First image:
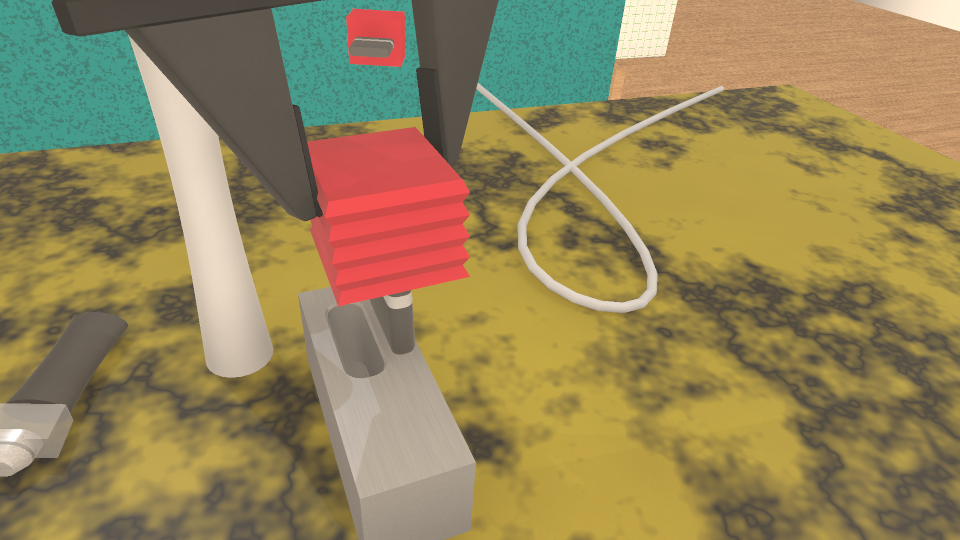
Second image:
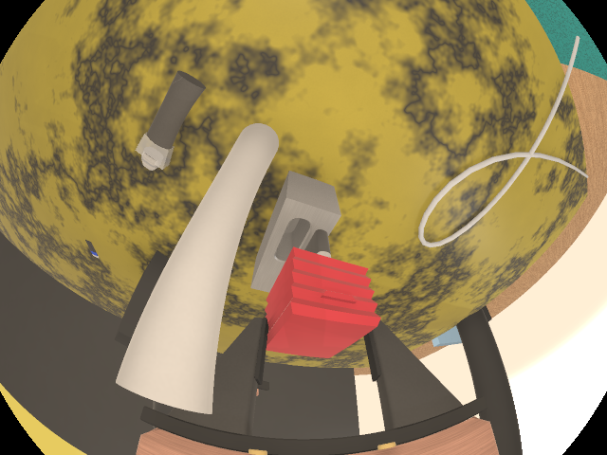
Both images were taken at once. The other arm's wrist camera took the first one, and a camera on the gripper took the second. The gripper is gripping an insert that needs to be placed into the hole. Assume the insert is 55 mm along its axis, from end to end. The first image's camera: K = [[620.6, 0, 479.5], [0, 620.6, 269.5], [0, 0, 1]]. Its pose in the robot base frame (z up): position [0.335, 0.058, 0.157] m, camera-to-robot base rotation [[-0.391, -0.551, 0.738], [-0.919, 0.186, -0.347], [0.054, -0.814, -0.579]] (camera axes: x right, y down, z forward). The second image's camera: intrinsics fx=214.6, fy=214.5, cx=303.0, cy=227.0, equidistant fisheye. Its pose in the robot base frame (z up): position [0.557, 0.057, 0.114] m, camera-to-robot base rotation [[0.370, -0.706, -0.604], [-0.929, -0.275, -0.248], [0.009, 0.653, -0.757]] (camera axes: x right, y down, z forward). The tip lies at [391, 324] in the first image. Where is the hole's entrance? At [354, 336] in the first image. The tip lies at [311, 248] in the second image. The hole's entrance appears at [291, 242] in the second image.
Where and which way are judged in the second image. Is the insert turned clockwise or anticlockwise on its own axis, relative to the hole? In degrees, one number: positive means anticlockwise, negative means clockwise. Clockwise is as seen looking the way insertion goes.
-1
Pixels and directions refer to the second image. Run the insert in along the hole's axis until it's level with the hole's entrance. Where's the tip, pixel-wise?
[311, 247]
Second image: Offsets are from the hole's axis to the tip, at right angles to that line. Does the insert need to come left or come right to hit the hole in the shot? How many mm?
Left, 11.2 mm
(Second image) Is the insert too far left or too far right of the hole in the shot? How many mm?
Right, 11.2 mm
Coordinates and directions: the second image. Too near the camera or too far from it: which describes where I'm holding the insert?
Too far from it.
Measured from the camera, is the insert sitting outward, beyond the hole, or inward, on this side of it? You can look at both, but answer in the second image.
Outward
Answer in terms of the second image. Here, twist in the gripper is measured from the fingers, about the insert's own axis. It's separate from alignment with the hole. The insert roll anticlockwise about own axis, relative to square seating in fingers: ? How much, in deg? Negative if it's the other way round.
-22
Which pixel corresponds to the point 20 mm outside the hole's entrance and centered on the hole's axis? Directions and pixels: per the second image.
[290, 271]
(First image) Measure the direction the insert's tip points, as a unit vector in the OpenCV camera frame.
[-0.01, 0.83, 0.55]
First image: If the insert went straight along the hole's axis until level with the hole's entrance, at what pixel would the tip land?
[391, 326]
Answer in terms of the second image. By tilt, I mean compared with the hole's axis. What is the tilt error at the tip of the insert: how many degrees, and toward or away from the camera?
3° away from the camera
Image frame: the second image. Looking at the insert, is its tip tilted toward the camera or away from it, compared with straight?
away
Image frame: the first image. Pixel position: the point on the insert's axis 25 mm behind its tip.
[385, 256]
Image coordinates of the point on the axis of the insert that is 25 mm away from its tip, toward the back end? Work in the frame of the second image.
[313, 284]
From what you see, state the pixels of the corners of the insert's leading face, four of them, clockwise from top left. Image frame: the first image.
[369, 301], [389, 296], [416, 350], [394, 356]
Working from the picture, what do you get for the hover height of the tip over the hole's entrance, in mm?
0.9
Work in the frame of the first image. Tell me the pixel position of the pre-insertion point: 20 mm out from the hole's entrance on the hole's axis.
[350, 283]
